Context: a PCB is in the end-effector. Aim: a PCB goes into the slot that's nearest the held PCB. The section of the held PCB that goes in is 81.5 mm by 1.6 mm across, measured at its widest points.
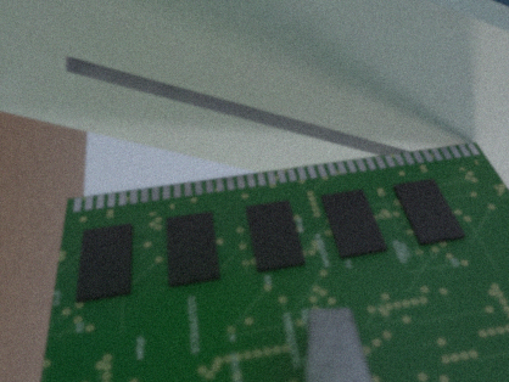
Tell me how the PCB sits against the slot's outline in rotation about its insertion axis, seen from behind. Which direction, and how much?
Counterclockwise, 18.3 degrees

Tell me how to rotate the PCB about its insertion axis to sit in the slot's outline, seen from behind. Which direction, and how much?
Clockwise, 18.3 degrees

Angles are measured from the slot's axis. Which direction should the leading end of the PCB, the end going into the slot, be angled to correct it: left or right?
right

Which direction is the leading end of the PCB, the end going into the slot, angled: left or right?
left

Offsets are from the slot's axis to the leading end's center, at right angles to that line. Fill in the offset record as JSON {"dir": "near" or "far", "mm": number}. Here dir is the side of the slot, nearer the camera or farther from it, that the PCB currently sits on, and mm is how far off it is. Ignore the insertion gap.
{"dir": "far", "mm": 5.5}

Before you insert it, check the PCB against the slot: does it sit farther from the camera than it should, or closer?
Farther

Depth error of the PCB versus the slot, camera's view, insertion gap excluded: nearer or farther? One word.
farther

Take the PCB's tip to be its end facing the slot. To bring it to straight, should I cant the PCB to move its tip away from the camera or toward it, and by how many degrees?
Tip away from the camera, 2.8°

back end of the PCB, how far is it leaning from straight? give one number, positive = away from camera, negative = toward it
+2.8°

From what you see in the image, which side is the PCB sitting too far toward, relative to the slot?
The left

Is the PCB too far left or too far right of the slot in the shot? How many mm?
Left, 2.1 mm
